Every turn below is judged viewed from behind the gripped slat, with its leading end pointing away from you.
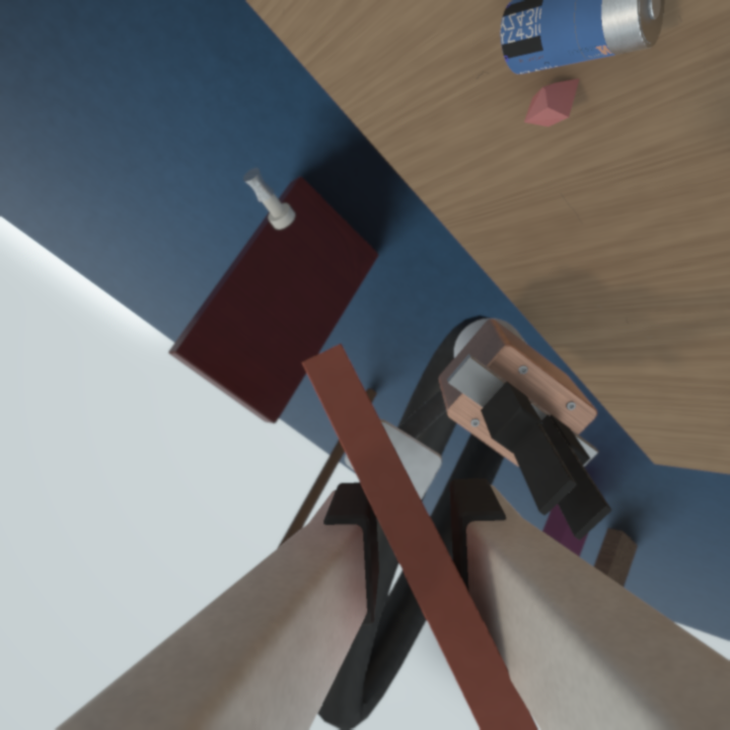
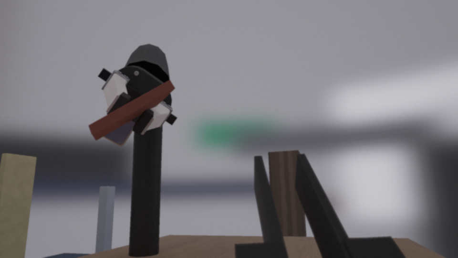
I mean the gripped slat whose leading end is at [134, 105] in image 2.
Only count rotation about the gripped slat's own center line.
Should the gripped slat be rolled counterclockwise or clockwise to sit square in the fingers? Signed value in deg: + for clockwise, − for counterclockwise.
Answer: 25
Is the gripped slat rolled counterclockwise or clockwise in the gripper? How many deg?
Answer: counterclockwise, 25°
